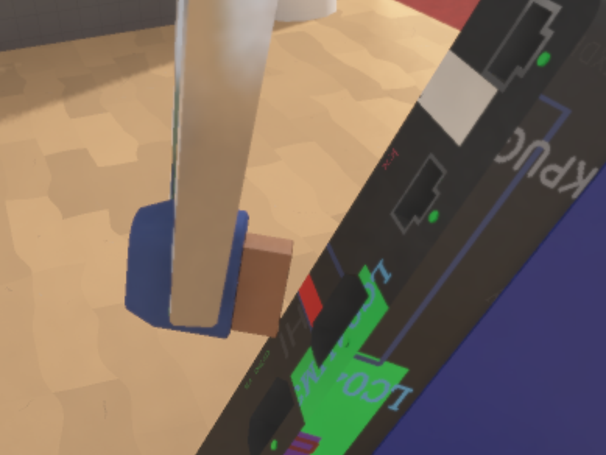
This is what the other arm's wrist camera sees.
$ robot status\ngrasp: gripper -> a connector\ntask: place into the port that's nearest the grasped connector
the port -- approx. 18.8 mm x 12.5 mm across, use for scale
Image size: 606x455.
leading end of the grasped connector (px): (285, 284)
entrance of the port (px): (335, 315)
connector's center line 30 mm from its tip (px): (136, 259)
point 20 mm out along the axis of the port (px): (247, 284)
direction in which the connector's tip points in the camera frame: [0.98, 0.17, -0.04]
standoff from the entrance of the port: 11 mm
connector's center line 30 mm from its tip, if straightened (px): (145, 232)
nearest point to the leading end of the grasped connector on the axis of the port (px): (286, 298)
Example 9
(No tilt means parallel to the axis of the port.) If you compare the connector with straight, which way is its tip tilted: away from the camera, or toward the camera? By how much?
Toward the camera, 22.0 degrees
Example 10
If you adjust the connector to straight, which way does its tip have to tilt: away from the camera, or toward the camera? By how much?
Away from the camera, 22.0 degrees
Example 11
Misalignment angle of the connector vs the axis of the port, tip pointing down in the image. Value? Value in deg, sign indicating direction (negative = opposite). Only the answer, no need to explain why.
-10.5
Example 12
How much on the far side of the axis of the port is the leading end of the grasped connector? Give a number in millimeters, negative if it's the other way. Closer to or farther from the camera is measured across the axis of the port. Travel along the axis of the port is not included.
3
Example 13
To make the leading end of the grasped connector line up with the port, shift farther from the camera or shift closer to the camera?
closer
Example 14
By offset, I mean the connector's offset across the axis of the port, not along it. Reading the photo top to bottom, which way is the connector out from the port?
Toward the top
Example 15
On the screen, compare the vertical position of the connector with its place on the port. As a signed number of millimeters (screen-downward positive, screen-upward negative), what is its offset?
-2 mm
